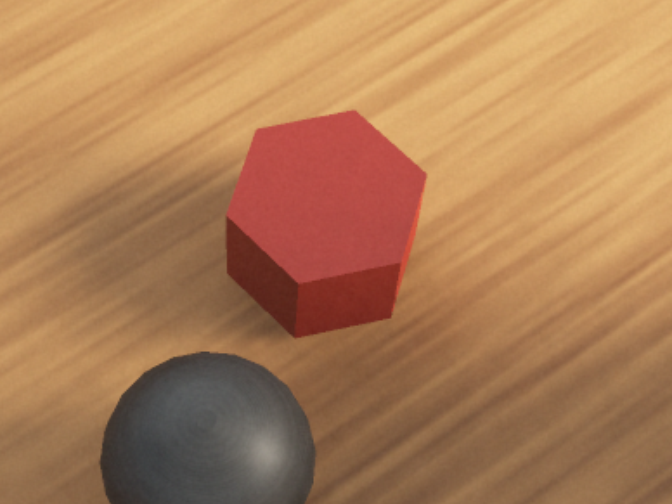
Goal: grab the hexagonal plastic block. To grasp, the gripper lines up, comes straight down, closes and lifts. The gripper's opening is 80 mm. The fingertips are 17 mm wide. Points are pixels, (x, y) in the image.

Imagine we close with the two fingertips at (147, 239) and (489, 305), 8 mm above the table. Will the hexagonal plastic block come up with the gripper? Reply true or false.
true
